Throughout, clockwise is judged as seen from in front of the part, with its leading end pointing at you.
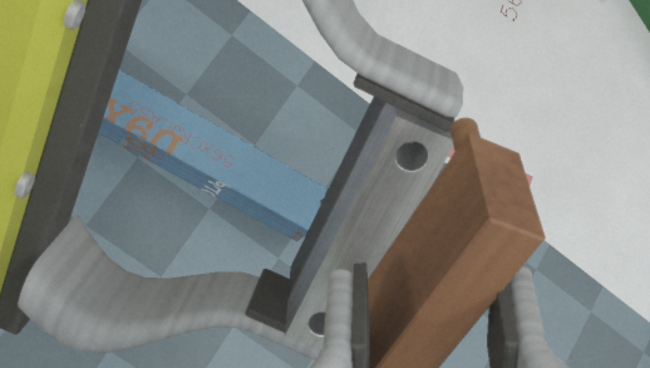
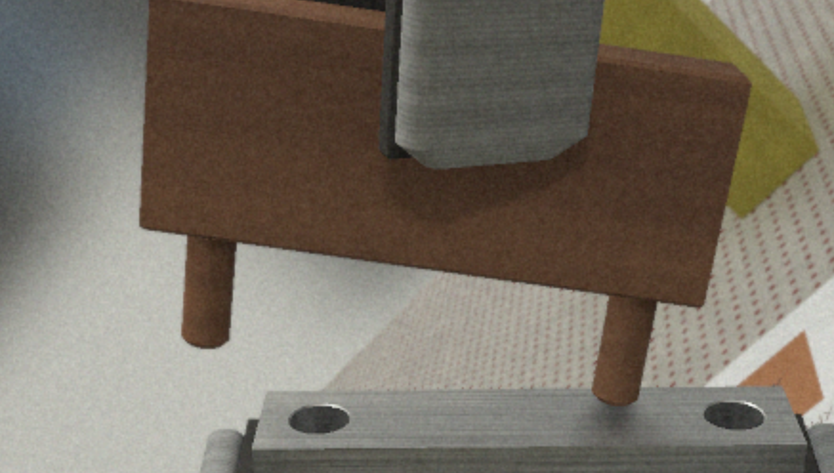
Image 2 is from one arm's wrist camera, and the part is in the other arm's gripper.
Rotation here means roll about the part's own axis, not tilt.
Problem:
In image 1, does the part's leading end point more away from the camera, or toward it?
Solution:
Away
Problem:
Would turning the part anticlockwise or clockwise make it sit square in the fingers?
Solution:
Clockwise
